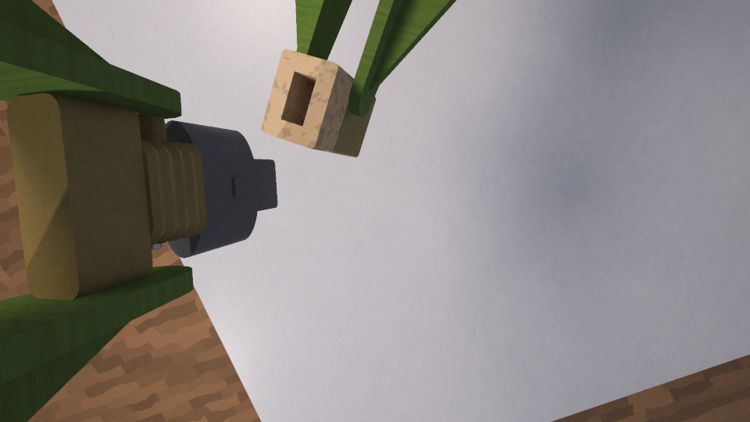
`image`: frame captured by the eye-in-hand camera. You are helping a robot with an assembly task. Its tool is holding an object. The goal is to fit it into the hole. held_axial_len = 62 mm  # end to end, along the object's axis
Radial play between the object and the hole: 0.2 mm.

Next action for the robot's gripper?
Twist the object 20.7 deg clockwise, as seen from its tail end. Move the object 25.0 mm up in the image and 3.7 mm closer to the camera. Then guide it straight in.
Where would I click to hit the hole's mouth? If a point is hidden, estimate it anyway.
[298, 98]
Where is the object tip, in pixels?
[267, 184]
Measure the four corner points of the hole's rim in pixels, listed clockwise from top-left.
[294, 71], [316, 77], [302, 126], [280, 119]
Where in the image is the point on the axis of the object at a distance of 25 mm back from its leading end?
[211, 187]
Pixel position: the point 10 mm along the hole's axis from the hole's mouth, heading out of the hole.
[282, 91]
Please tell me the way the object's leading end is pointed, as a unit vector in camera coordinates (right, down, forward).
[0.24, -0.10, 0.97]
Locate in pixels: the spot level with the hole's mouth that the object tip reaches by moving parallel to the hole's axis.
[271, 183]
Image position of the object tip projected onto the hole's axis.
[295, 97]
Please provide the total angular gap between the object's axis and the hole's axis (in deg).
1.7
